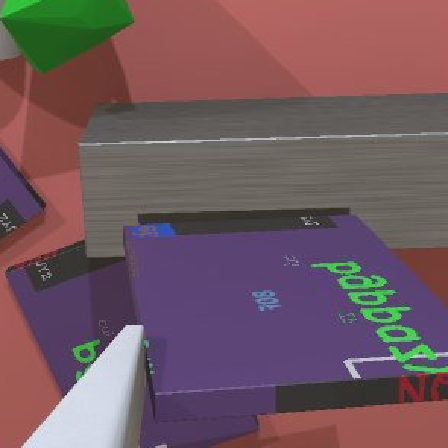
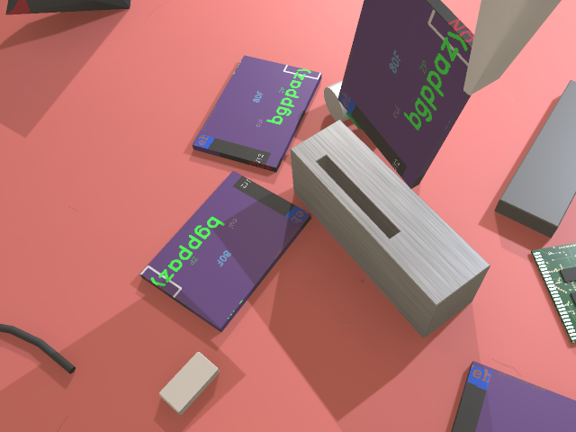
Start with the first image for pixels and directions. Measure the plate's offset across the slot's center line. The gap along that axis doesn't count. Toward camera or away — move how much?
12.1 mm away from the camera.

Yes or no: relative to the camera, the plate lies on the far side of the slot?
No

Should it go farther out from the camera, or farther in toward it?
Farther out from the camera, 12.1 mm.

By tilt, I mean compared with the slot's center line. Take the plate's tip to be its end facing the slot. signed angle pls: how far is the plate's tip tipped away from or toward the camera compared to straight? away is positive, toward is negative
+3.9°

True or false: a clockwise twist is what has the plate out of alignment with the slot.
True

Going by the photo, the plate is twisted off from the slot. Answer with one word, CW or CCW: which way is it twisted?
CW

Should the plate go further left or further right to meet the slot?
right

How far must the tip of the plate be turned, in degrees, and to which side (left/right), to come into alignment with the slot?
9.2 degrees, right

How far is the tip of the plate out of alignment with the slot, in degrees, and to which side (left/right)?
9.2 degrees, left
